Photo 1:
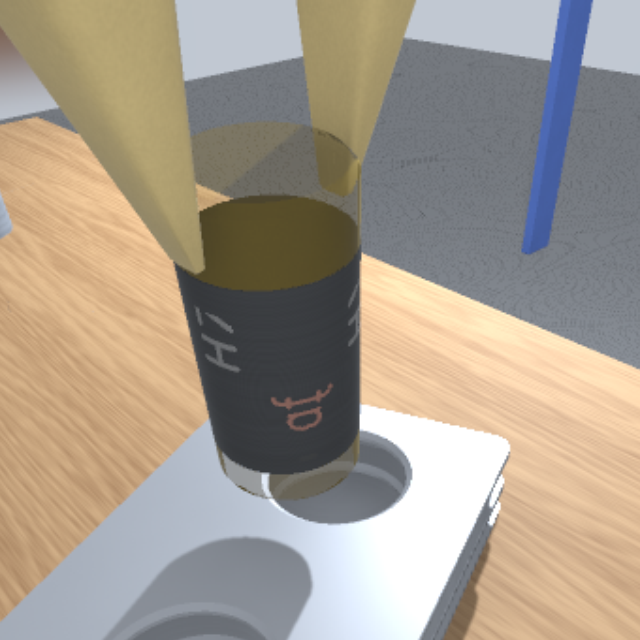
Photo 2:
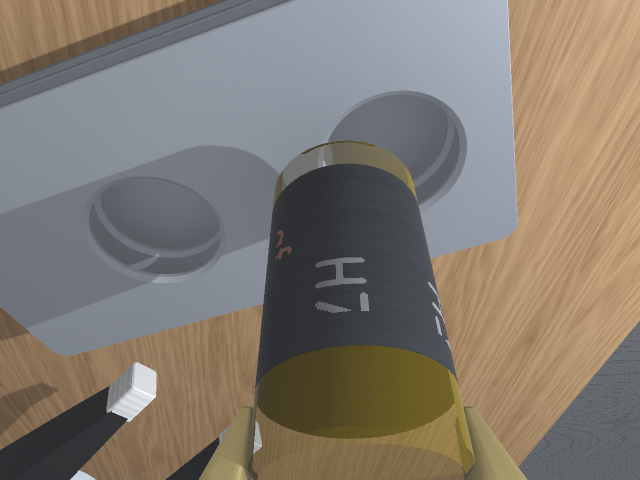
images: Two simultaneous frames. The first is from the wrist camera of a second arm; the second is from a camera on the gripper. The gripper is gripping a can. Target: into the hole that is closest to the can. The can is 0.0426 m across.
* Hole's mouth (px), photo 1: (336, 472)
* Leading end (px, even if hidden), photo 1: (289, 452)
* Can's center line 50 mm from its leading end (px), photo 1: (273, 303)
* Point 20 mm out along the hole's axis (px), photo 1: (334, 423)
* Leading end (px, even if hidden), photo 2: (343, 195)
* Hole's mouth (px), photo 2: (392, 162)
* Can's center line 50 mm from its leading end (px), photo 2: (351, 333)
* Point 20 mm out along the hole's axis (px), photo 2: (404, 196)
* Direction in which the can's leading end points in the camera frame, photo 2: [0.00, -0.72, 0.70]
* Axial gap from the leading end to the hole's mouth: 19.1 mm
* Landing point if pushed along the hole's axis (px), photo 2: (337, 162)
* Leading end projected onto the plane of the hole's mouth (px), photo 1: (295, 499)

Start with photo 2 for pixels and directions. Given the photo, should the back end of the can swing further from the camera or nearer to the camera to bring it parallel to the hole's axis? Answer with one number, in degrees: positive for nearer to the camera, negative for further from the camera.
4

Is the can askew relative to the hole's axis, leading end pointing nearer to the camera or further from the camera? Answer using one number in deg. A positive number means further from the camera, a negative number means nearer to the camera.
-4

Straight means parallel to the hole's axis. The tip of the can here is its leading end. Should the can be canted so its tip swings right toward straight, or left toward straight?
Left

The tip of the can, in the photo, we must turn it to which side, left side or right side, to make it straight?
left

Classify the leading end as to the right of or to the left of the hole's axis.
Left

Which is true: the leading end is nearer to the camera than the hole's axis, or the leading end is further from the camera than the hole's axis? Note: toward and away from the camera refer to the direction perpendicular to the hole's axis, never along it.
Nearer

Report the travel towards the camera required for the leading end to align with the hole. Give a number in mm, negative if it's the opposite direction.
-6.2
